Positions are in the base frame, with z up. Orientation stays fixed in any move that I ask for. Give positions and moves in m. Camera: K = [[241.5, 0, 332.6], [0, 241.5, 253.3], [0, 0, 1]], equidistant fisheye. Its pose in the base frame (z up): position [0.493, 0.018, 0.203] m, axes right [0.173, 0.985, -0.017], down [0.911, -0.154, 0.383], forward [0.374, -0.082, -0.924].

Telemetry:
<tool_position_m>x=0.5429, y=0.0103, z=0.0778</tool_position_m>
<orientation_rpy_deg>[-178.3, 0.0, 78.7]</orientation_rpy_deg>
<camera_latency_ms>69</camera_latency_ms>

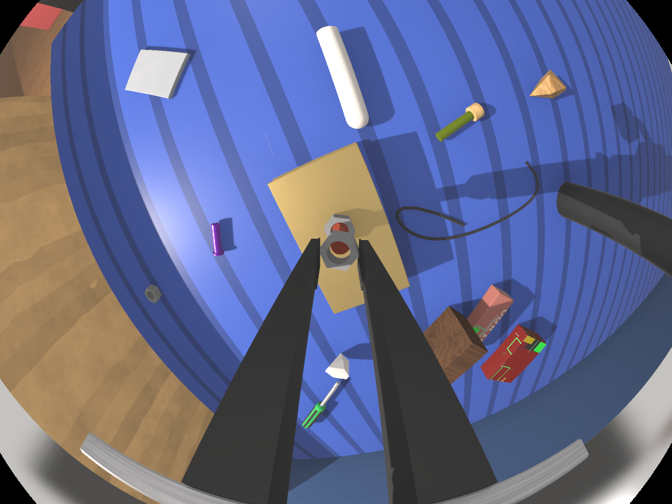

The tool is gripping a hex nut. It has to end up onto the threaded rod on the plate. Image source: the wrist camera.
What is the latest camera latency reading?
69 ms
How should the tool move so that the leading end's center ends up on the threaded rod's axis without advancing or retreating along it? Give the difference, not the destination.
x=-0.0001, y=-0.0003, z=0.0000
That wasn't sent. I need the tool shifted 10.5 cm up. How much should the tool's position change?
x=0.0000, y=0.0000, z=0.1050
